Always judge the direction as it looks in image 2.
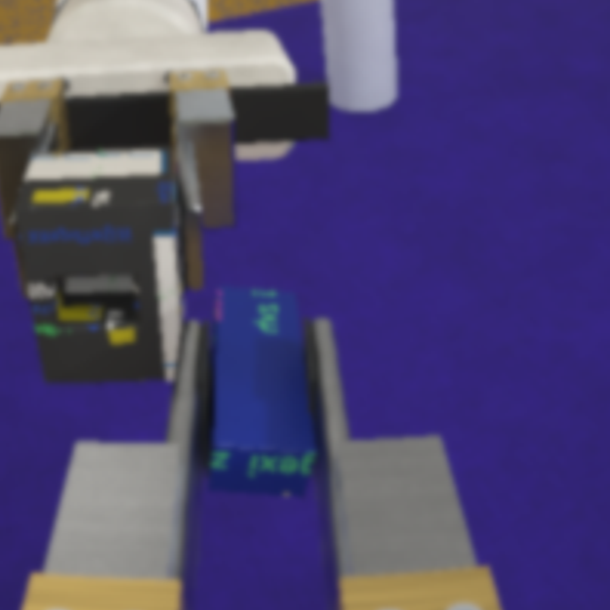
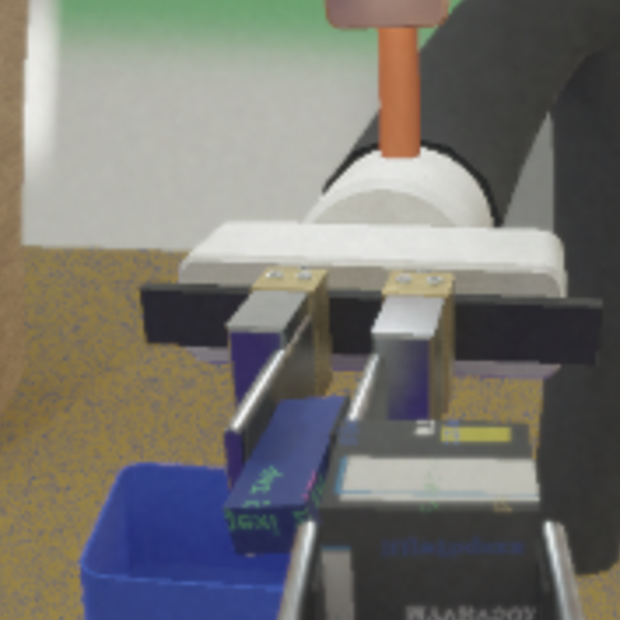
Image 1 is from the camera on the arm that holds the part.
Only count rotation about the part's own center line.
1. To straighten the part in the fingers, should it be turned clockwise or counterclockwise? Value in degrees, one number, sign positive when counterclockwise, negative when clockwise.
-8.3
